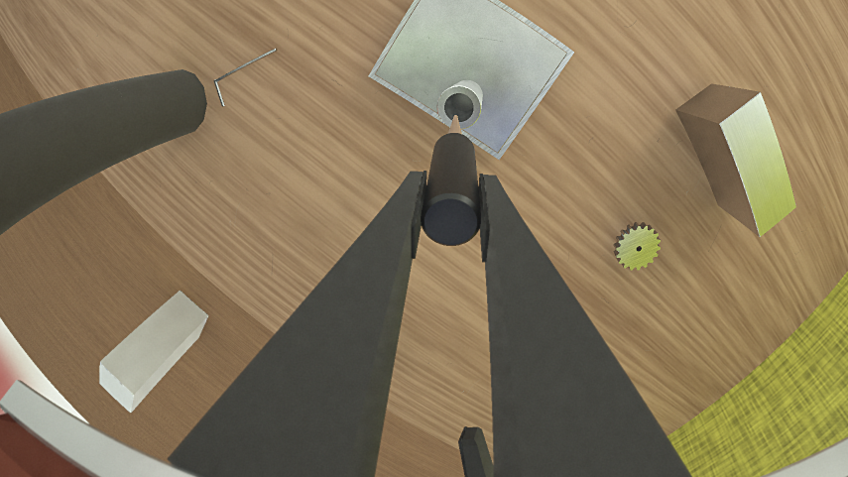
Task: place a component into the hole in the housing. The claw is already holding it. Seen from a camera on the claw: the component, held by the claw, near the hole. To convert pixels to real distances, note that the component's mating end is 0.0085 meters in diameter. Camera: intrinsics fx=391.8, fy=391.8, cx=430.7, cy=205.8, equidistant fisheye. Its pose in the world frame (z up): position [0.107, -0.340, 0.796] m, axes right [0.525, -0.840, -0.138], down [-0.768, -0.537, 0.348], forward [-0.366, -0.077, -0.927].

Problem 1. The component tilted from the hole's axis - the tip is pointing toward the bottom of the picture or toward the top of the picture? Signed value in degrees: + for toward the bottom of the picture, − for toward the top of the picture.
-6.9
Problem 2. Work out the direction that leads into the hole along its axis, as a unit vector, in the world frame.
[0.00, 0.00, -1.00]
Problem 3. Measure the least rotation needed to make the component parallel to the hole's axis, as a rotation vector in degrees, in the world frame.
[-7, 4, 0]
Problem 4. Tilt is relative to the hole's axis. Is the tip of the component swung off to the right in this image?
No.
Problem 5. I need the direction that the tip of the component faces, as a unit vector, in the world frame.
[0.07, 0.12, -0.99]
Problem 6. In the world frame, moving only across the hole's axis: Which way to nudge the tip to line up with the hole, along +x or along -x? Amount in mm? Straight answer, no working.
1 mm +x
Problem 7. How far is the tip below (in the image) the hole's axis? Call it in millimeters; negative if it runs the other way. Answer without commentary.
2
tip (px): [455, 116]
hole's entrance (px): [458, 107]
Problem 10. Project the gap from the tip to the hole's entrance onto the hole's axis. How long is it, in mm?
Can't tell exactly when looking along the axis: about 9 to 31 mm. A look from the side would settle it.
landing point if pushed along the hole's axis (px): [459, 110]
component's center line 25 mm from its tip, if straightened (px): [451, 124]
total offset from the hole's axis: 2 mm
